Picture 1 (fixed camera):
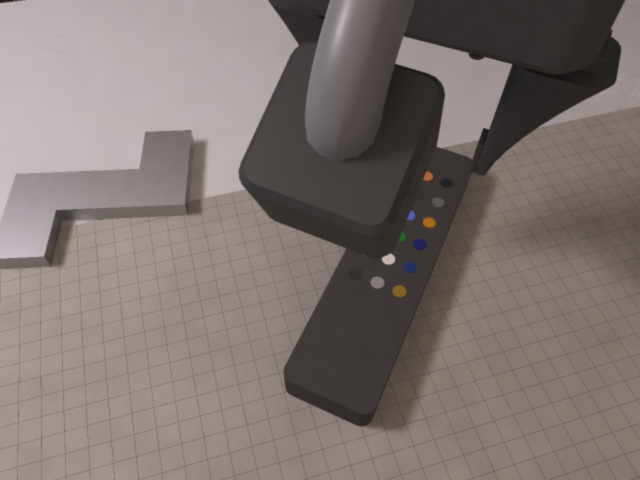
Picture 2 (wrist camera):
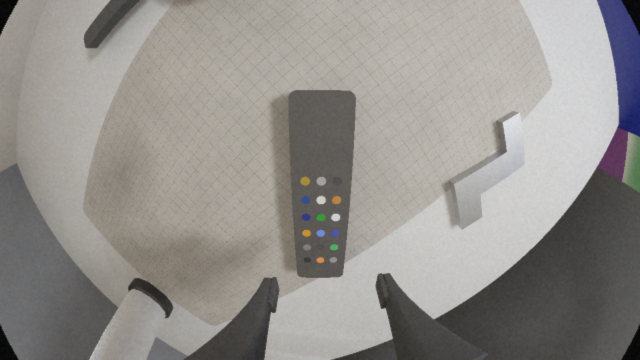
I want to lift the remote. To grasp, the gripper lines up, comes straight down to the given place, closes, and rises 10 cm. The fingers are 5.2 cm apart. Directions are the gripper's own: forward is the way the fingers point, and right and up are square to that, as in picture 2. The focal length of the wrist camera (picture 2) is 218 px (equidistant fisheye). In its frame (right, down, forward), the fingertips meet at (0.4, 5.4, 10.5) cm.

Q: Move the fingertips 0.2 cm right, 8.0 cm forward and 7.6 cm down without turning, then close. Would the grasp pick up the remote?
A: No

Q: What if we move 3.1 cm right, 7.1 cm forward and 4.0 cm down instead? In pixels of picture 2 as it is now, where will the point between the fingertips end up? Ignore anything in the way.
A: (359, 249)

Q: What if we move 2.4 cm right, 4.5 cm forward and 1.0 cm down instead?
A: (358, 241)
